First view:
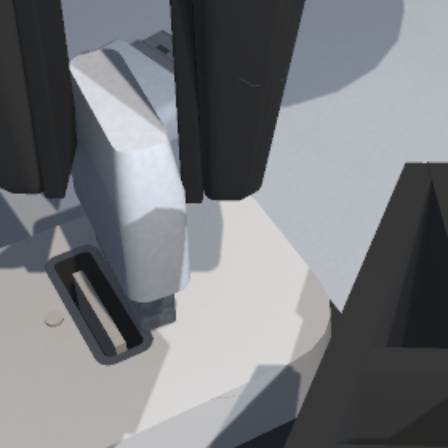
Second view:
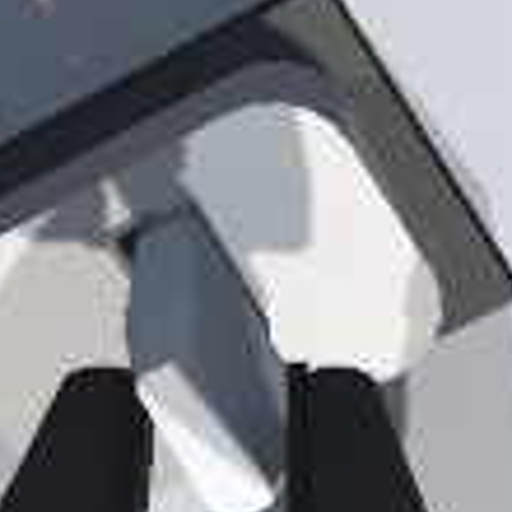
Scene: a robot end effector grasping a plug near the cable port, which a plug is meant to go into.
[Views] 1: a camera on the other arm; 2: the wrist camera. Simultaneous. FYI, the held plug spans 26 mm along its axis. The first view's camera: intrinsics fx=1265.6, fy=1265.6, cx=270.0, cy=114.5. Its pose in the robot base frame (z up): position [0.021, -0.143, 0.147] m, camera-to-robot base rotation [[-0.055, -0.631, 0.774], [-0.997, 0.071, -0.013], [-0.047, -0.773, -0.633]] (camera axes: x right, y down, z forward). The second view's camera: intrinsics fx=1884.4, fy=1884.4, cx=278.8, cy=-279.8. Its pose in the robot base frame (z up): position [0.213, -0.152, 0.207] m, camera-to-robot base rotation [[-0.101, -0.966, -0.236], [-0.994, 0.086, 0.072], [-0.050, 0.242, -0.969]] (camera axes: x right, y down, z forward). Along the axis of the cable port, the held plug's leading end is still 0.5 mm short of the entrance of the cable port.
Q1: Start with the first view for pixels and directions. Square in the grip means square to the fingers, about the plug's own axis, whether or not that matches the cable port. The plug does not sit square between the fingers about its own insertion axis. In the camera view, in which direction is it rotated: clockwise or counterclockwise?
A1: Counterclockwise
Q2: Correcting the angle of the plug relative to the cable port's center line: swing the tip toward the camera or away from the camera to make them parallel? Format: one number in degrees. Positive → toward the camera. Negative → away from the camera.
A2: 2.2
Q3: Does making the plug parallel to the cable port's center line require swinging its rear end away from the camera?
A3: yes
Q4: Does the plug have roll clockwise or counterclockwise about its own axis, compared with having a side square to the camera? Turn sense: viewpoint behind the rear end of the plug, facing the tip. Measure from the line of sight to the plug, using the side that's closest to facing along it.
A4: counterclockwise
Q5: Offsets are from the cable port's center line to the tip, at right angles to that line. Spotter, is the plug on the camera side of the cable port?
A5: No
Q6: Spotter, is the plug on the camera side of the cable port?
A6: No
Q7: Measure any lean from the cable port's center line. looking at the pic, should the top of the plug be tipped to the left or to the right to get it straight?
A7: left
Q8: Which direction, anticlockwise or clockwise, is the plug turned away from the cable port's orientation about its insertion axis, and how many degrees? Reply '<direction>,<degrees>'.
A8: clockwise,3.6
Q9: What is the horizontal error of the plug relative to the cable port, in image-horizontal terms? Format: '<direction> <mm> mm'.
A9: right 4.5 mm
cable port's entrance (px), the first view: (97, 302)
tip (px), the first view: (134, 278)
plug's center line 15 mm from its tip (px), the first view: (125, 181)
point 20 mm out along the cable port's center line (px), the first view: (70, 166)
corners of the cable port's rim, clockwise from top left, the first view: (52, 264), (88, 250), (145, 342), (106, 359)
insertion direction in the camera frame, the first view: [0.05, 0.77, 0.63]
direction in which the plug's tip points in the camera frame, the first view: [0.00, 0.76, 0.66]
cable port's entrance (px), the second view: (176, 292)
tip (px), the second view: (215, 268)
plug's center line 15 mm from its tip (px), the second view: (210, 361)
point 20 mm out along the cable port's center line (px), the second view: (153, 416)
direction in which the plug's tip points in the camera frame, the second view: [0.00, -0.27, 0.96]
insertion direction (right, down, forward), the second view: [0.05, -0.24, 0.97]
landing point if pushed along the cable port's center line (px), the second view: (216, 265)
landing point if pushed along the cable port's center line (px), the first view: (135, 282)
